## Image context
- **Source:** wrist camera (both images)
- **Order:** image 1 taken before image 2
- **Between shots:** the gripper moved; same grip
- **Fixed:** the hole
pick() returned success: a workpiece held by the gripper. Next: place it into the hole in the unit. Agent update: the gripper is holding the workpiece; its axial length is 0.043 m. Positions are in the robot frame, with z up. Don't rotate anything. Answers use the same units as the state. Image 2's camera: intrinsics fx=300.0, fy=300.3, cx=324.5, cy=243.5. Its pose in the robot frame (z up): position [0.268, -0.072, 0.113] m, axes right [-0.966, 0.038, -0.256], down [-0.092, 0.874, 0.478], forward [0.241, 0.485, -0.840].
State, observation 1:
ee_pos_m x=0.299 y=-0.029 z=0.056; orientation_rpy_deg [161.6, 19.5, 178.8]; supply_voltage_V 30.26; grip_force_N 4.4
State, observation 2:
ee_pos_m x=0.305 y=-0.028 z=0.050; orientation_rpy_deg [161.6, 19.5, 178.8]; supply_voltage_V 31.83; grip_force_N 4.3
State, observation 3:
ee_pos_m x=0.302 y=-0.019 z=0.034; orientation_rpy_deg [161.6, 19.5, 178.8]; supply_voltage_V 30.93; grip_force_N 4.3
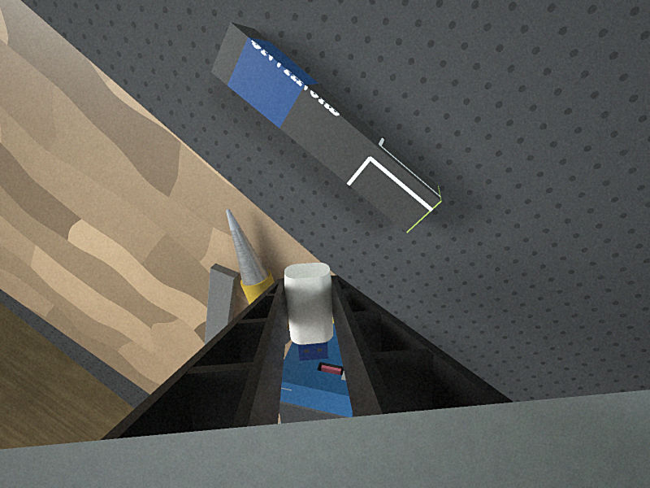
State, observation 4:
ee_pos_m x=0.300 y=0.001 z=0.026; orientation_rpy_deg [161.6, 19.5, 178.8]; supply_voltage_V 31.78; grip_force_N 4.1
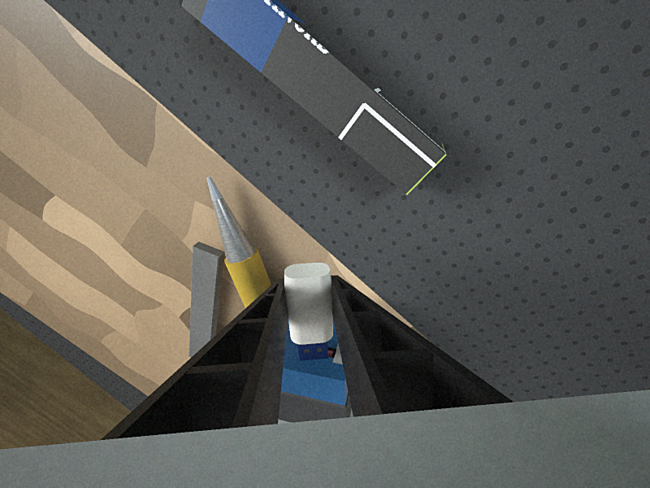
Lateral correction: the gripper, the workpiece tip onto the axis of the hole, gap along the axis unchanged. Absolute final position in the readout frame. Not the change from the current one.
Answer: x=0.298 y=0.001 z=0.023
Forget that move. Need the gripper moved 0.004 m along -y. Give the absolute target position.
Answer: x=0.300 y=-0.003 z=0.026
